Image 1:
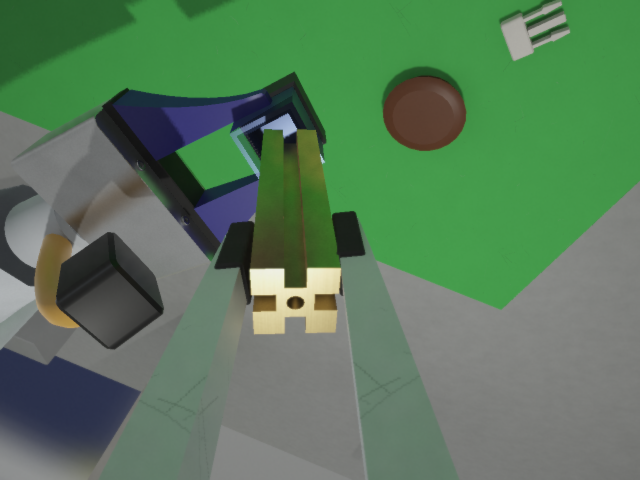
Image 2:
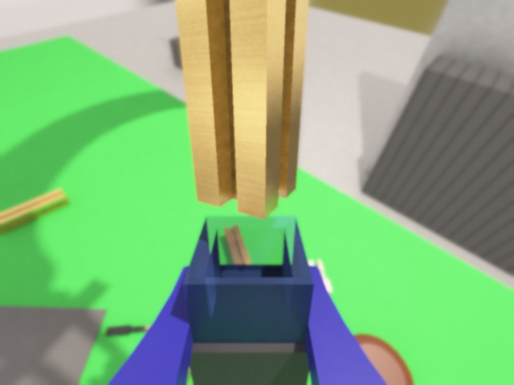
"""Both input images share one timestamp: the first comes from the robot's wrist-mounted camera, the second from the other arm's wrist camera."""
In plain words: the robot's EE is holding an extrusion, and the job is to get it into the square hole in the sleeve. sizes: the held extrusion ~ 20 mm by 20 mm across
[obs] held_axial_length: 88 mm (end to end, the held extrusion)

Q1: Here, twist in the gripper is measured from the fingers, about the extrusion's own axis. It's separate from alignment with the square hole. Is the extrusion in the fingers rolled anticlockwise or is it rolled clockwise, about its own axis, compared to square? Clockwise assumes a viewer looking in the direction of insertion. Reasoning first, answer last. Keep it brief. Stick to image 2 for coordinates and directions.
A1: Across its tip, its midline runs from (219, 188) to (282, 202)
Square in the fingers, that would run from (217, 189) to (284, 200)
So it's rolled about 8° clockwise
So: Clockwise
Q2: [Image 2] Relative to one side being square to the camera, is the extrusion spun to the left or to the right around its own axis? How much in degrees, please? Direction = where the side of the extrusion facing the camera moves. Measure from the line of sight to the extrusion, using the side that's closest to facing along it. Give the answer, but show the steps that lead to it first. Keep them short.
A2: Across its tip, its midline runs from (219, 188) to (282, 202)
Square to the camera, that would run from (213, 195) to (285, 194)
So it's rolled about 31° to the left
So: 31 degrees left
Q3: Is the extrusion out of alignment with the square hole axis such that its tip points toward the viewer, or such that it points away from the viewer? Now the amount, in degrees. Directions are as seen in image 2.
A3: 2 degrees toward
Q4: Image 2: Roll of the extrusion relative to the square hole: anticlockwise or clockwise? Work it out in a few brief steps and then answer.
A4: Across its tip, its midline runs from (219, 188) to (282, 202)
Matched to the square hole, that would run from (213, 194) to (285, 194)
So it's rolled about 29° clockwise
So: Clockwise
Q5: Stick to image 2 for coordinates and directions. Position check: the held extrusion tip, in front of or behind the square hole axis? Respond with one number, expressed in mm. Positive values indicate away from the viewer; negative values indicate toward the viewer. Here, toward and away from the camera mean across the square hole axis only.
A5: 6.0
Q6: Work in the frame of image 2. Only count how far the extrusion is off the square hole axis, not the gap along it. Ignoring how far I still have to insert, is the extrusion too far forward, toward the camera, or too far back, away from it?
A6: It's too far back.
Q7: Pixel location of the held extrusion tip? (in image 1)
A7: (289, 153)
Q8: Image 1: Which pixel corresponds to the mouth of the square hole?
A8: (278, 148)
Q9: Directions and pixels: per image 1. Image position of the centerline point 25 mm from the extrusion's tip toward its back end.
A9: (290, 182)
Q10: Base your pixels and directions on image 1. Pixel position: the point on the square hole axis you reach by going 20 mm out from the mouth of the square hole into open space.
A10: (276, 169)
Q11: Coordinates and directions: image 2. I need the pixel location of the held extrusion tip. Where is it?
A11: (249, 194)
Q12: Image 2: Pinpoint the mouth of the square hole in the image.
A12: (249, 243)
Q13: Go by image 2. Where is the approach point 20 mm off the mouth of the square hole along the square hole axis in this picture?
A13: (248, 176)
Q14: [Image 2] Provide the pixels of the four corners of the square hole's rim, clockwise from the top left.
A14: (216, 222), (284, 222), (293, 271), (203, 271)
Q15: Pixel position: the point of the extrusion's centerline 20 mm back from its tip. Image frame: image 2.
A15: (248, 120)
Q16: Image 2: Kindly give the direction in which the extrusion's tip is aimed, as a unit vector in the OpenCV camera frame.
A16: [0.00, 0.91, 0.41]
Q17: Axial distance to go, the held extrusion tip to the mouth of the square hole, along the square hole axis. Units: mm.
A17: 12.1 mm
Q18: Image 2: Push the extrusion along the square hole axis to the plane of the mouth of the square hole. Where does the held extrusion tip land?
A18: (249, 230)
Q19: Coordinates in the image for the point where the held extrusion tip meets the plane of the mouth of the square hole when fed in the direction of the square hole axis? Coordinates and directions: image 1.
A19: (290, 141)
